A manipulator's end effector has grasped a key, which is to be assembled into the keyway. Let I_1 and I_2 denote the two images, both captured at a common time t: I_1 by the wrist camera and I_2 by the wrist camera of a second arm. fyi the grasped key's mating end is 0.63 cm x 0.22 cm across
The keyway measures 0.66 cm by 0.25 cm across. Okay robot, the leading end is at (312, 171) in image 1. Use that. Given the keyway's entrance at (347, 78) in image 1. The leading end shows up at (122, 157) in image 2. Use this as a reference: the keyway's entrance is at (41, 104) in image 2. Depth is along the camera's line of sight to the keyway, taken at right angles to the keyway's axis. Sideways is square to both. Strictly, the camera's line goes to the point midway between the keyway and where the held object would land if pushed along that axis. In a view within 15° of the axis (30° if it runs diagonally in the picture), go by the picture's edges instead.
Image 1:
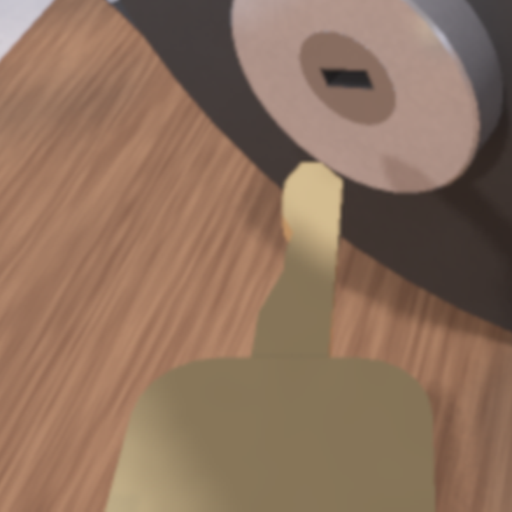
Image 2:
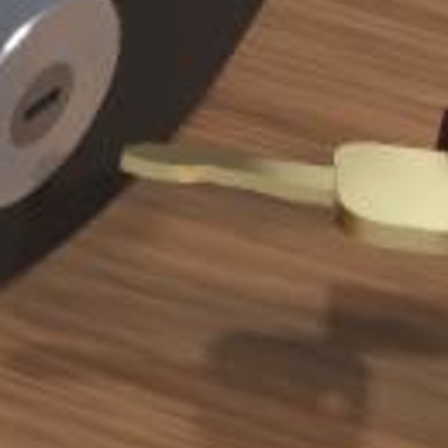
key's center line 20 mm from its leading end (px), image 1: (295, 314)
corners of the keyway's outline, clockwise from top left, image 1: (319, 67), (367, 69), (375, 89), (327, 86)
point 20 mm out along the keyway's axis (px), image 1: (233, 205)
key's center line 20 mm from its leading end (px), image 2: (282, 180)
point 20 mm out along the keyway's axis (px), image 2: (168, 186)
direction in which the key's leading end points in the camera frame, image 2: [-0.99, -0.14, 0.07]
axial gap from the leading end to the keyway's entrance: 11 mm
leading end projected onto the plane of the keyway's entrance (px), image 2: (52, 112)
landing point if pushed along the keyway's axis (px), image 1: (372, 101)

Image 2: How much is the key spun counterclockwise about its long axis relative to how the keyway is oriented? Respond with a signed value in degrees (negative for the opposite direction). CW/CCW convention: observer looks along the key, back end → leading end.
-19

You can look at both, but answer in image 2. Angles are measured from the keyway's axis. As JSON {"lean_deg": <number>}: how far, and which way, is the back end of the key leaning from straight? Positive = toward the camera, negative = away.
{"lean_deg": -22}

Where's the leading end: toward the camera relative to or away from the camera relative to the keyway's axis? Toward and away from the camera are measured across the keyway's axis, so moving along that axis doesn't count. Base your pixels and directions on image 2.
away

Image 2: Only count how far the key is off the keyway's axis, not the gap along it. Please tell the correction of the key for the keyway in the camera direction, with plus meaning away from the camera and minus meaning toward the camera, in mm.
-4 mm

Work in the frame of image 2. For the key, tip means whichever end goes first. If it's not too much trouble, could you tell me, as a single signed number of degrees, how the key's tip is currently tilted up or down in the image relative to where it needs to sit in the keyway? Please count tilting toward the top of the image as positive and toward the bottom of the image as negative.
-25°

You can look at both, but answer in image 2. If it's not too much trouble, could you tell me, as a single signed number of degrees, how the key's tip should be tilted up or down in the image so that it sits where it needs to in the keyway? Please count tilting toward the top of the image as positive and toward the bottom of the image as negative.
+25°

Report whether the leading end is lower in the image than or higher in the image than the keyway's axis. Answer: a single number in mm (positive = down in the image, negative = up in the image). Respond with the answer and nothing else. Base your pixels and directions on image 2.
0

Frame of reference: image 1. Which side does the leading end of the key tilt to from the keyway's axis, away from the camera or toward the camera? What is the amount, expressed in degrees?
27 degrees away
